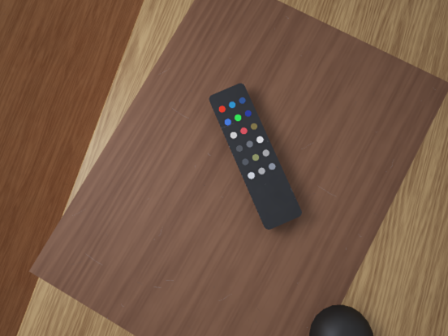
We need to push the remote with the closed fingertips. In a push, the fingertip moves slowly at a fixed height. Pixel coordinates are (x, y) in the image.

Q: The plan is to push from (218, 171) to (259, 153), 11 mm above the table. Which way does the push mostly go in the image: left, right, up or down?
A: right

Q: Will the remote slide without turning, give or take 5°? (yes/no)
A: yes
